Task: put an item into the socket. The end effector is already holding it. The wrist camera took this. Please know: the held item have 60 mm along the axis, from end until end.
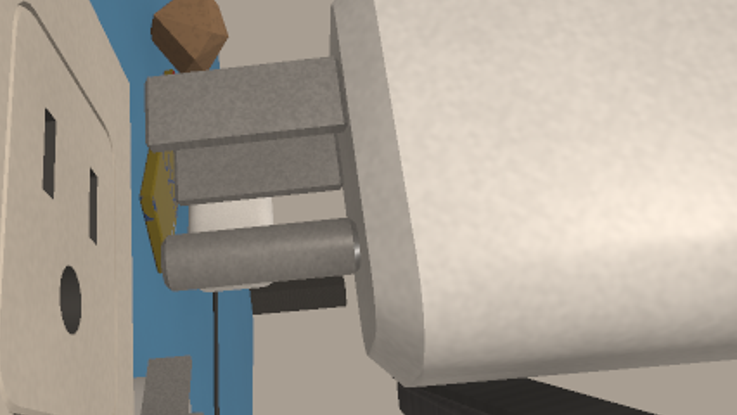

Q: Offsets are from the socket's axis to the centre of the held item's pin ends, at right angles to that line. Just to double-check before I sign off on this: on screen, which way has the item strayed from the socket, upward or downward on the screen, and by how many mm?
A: Upward, 2.3 mm
